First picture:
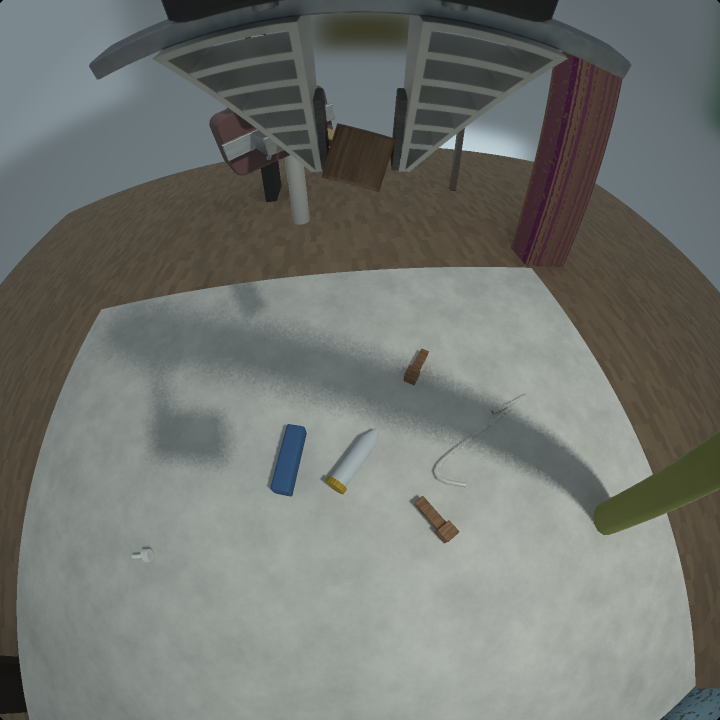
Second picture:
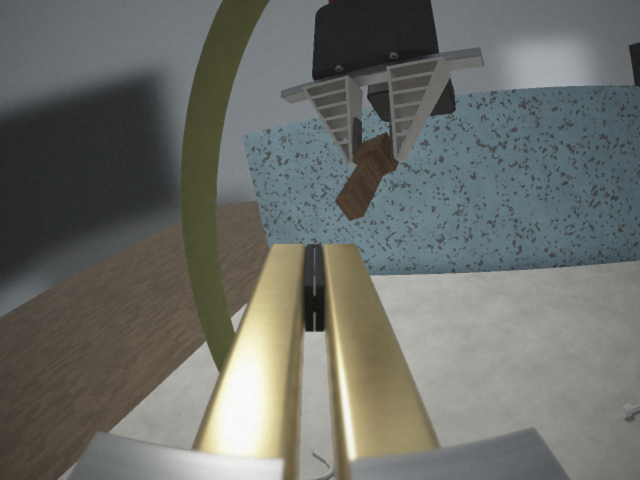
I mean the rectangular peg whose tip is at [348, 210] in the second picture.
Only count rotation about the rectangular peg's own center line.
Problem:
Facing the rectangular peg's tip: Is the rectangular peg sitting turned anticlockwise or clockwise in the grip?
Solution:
Anticlockwise
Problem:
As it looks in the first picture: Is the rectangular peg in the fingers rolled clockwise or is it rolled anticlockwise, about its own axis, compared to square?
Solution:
Clockwise
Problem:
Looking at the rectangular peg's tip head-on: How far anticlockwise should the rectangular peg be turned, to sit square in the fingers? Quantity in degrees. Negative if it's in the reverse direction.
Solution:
-16
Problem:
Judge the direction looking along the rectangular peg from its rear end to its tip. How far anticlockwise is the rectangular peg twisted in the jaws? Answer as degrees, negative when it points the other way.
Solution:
-16
